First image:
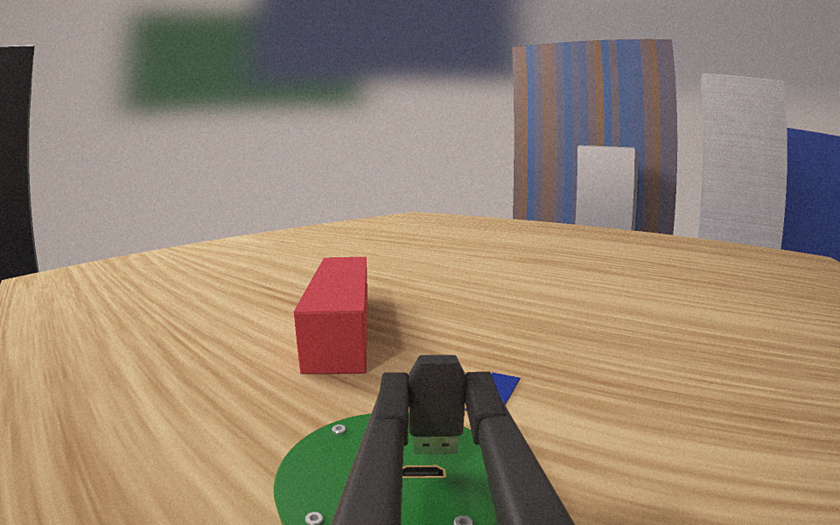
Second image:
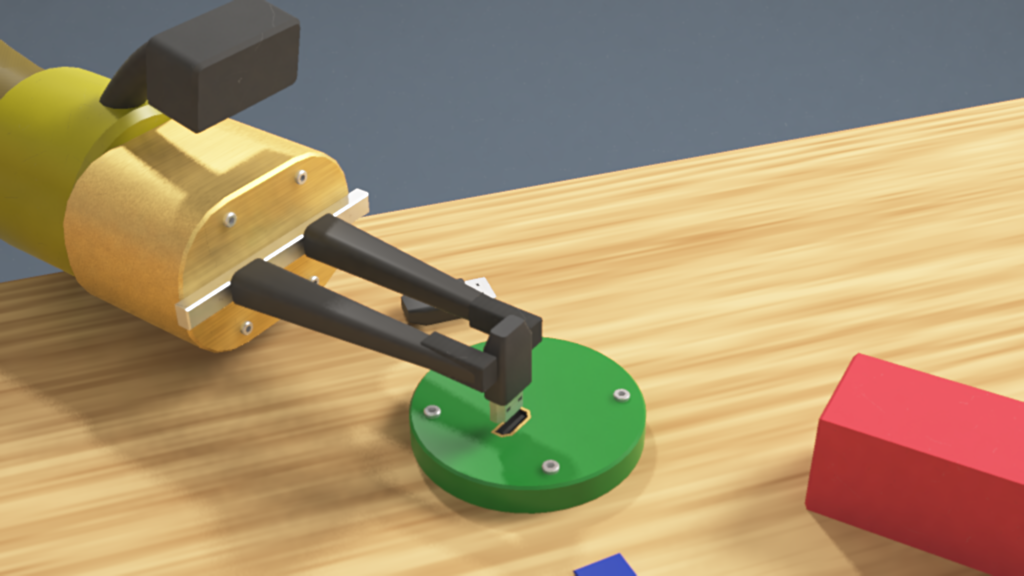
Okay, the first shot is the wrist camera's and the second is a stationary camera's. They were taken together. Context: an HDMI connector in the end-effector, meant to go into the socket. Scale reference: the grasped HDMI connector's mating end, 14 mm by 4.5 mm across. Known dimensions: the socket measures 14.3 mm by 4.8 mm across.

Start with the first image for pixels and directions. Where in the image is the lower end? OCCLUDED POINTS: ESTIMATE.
[435, 450]

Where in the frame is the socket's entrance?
[421, 471]

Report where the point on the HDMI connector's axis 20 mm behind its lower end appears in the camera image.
[436, 400]

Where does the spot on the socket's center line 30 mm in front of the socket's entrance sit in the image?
[422, 398]

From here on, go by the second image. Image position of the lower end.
[508, 411]

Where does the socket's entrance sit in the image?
[513, 422]

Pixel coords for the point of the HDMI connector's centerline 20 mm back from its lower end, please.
[507, 362]

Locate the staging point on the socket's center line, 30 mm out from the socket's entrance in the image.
[512, 349]

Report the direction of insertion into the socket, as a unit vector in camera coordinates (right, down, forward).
[0.01, 0.82, 0.57]

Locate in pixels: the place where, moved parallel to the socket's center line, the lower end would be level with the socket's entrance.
[508, 431]

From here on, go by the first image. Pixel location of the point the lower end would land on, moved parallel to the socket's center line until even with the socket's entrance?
[434, 469]

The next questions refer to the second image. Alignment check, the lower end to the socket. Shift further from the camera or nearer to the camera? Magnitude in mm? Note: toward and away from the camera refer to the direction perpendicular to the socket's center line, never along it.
4.3 mm further

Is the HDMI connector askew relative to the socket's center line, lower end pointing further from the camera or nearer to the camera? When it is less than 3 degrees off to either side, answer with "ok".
ok
